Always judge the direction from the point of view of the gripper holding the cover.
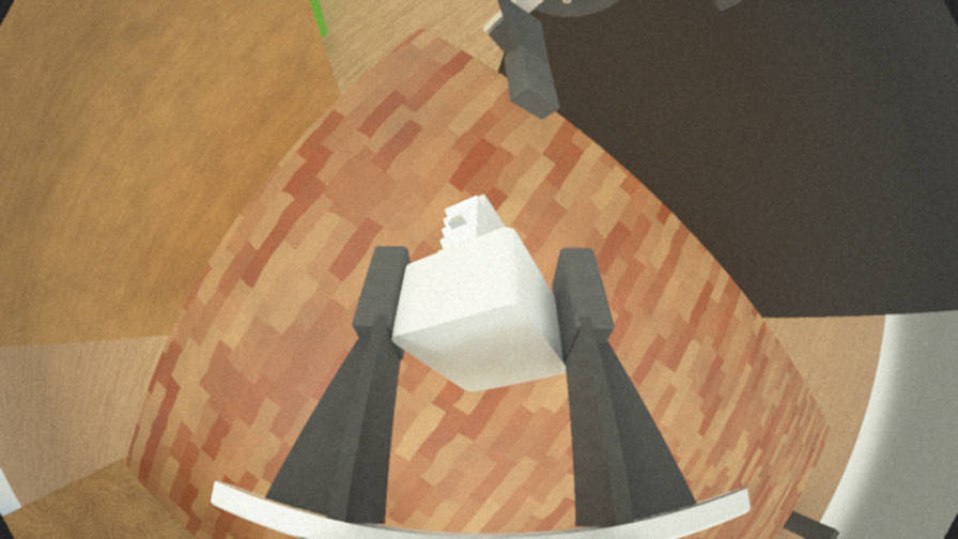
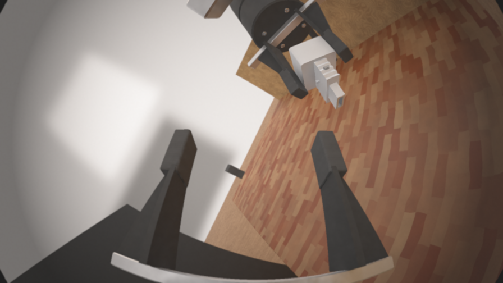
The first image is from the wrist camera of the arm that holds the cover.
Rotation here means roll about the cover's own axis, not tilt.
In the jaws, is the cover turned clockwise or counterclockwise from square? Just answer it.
counterclockwise
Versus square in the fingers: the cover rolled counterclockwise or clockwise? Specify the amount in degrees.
28.4 degrees counterclockwise
